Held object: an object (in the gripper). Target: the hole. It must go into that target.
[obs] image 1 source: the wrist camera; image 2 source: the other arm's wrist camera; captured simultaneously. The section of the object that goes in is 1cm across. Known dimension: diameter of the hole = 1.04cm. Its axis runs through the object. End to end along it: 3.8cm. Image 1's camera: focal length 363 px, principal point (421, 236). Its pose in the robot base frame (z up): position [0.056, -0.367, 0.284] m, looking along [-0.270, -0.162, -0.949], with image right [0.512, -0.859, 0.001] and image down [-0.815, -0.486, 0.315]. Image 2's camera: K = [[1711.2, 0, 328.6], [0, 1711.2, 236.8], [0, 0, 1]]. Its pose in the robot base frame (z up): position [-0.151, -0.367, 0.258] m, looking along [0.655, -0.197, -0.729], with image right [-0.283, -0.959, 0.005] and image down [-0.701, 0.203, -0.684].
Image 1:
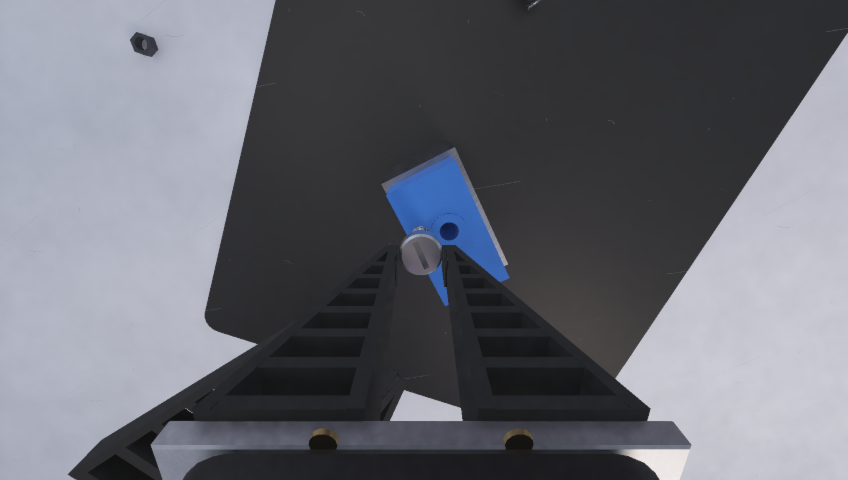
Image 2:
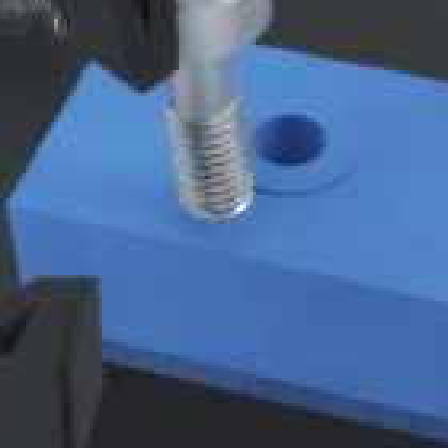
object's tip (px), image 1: (420, 234)
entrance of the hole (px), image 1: (449, 231)
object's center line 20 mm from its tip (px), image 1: (421, 244)
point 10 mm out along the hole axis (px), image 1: (450, 237)
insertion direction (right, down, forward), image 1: [0.00, -0.31, 0.95]
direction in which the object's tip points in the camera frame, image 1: [0.00, -0.24, 0.97]
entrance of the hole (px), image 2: (289, 140)
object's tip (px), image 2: (216, 196)
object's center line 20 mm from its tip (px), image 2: (201, 77)
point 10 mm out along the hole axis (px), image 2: (288, 85)
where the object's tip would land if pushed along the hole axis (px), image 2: (217, 203)
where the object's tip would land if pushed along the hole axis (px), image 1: (420, 234)
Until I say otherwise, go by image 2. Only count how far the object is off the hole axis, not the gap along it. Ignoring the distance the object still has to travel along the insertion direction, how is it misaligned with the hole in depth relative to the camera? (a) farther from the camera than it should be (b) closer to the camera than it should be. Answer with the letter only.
b
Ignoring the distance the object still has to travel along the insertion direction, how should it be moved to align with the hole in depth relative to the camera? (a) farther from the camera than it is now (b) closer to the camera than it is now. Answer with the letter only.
a
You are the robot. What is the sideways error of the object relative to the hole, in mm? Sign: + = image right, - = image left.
-10.0 mm
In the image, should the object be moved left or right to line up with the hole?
Right
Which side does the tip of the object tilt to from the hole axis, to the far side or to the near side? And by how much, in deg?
3° to the near side
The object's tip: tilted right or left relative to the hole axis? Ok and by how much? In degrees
3° right
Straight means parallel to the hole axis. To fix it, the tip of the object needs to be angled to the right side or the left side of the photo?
It needs to be angled to the left side.
